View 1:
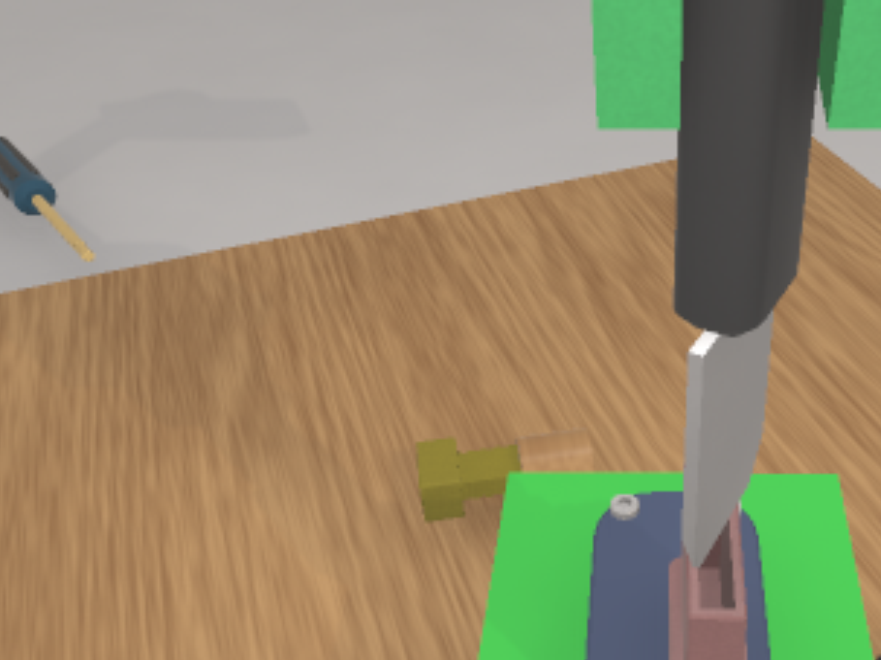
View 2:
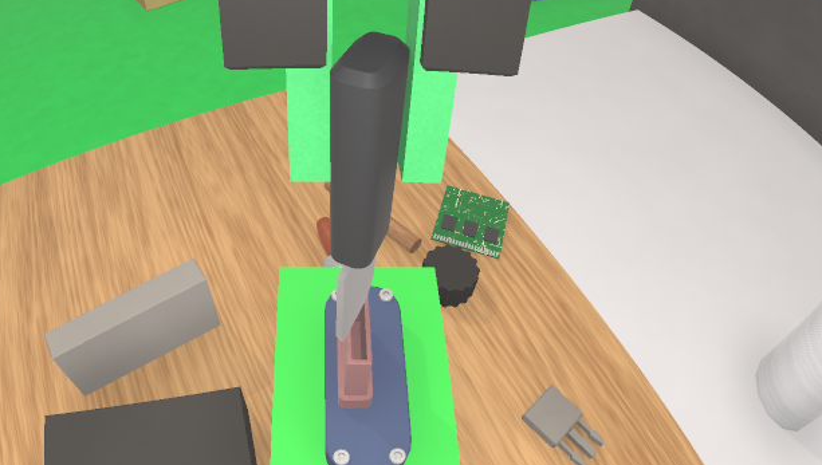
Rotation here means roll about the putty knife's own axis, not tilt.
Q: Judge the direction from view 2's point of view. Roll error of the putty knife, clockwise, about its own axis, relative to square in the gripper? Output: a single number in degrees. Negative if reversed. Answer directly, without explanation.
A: 25.3
